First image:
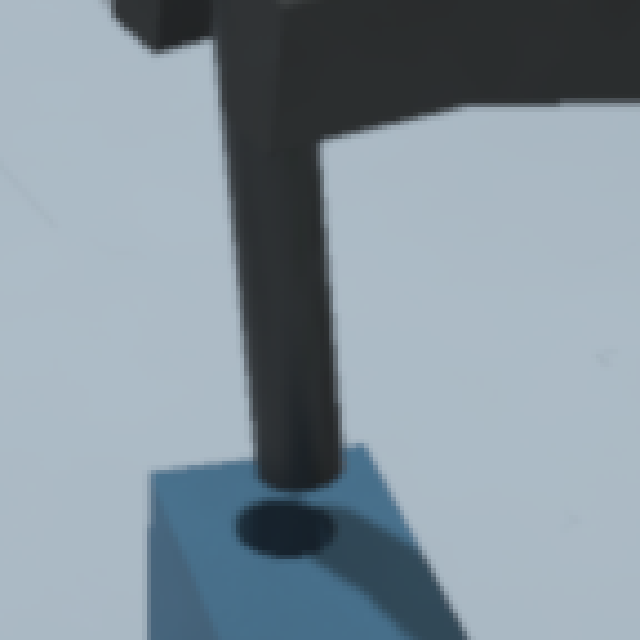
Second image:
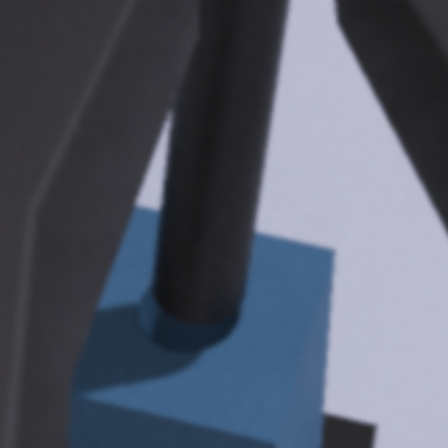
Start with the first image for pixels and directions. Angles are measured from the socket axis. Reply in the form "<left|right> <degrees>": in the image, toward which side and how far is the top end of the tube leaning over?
left 7.1
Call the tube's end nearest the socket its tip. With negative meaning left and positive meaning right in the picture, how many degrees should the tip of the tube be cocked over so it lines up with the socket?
-7.1°
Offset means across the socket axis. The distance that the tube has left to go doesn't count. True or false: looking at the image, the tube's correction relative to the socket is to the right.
False
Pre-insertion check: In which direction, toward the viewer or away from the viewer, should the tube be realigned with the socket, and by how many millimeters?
Toward the viewer, 2.4 mm
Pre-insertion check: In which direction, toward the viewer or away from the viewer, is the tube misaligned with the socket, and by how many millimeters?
Away from the viewer, 2.4 mm
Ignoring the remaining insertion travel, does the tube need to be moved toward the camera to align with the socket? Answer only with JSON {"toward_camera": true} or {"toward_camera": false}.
{"toward_camera": true}
